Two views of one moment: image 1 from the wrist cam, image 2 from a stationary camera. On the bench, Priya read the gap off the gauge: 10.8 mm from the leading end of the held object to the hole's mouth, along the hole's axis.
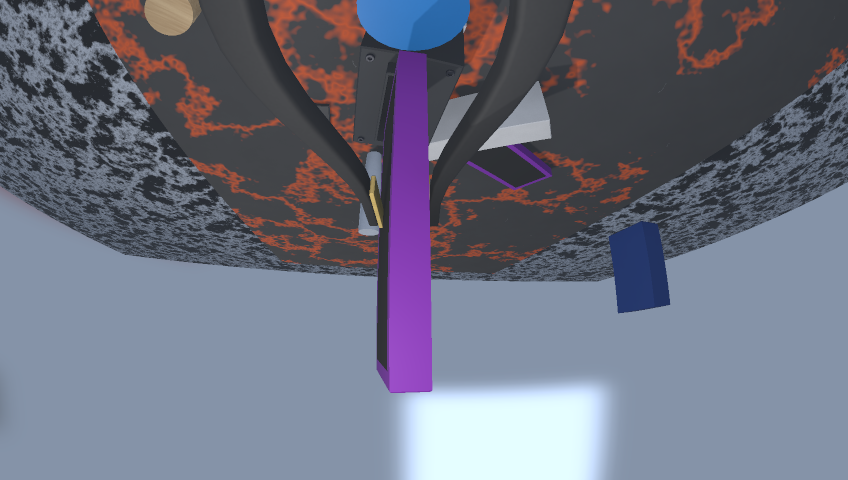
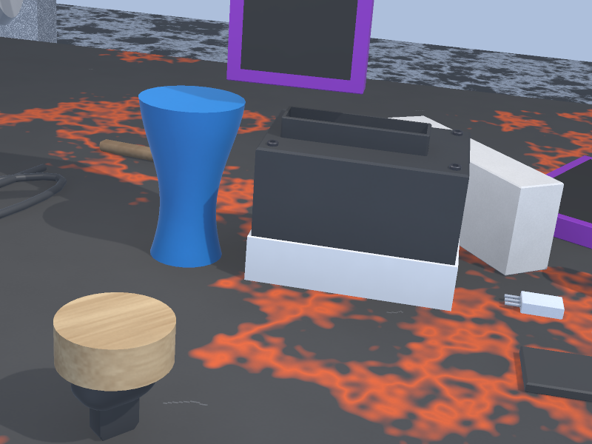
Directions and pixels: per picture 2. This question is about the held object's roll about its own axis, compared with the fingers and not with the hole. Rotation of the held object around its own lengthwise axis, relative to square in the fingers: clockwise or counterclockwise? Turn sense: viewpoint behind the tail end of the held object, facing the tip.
clockwise

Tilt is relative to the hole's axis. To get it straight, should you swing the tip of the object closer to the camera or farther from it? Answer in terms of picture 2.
farther

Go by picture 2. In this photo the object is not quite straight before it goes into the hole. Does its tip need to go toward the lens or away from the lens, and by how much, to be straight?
Away from the lens, 4.6°

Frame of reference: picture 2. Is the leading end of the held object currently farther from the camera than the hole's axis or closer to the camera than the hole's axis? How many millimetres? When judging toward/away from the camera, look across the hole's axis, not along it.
farther, 5.2 mm

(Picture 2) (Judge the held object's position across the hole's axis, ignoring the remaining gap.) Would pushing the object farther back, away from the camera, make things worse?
Yes
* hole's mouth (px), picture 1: [392, 113]
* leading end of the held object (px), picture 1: [402, 96]
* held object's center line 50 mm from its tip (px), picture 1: [398, 193]
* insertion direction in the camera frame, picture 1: [0.07, -0.95, 0.31]
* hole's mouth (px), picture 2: [357, 120]
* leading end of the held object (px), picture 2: [296, 84]
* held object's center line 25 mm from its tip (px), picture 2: [300, 20]
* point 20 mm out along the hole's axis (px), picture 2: [362, 71]
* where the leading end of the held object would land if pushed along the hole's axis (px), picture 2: [294, 110]
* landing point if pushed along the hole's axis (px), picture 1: [404, 81]
